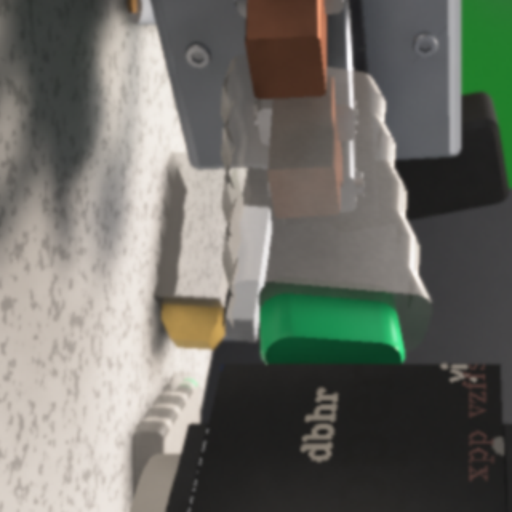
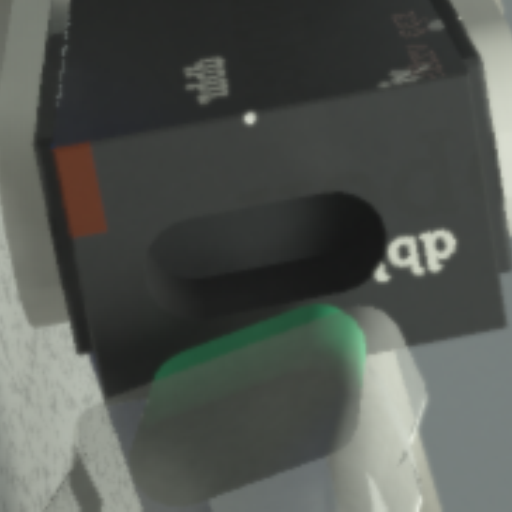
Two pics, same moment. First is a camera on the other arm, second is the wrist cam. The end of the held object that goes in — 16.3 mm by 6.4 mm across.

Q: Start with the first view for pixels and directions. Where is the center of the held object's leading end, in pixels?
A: [334, 359]

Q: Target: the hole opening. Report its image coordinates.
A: [354, 418]

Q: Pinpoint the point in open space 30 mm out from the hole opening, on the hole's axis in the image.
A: [370, 253]

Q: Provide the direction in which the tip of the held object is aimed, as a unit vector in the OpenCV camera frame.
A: [0.17, 0.71, -0.68]

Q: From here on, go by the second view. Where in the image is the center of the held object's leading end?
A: [259, 365]

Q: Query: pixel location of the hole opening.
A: [266, 256]

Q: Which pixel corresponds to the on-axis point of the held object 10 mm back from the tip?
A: [242, 438]

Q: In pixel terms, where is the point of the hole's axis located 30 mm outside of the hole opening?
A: [303, 476]

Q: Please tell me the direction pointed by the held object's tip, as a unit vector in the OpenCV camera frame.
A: [0.08, -0.21, 0.98]

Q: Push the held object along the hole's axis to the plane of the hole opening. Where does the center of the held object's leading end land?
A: [256, 347]

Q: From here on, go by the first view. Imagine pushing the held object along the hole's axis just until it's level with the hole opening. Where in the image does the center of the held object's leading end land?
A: [332, 377]

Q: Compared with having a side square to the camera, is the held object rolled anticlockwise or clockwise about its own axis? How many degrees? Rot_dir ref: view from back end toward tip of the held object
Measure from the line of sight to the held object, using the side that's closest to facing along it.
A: 14° anticlockwise

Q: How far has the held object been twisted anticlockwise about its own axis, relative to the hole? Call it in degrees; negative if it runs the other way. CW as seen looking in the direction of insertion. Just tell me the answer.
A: 15

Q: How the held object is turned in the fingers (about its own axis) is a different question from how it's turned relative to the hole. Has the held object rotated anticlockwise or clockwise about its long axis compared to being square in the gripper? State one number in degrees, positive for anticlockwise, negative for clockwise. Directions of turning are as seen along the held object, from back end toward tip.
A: 15

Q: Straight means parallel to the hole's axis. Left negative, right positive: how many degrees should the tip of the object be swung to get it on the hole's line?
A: -10°

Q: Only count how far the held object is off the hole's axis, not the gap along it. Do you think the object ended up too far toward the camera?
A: Yes

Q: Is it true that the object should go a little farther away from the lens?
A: Yes

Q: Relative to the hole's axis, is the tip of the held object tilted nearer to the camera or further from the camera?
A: Nearer

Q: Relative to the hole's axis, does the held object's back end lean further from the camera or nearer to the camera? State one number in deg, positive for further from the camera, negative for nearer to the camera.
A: 3

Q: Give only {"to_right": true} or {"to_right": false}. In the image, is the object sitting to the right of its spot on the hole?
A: {"to_right": false}

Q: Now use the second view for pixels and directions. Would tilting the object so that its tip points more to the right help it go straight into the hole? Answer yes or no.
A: no

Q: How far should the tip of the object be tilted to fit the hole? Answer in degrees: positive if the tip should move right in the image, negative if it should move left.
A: -10°

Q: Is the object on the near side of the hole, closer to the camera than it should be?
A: No

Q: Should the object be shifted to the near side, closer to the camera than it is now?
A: Yes
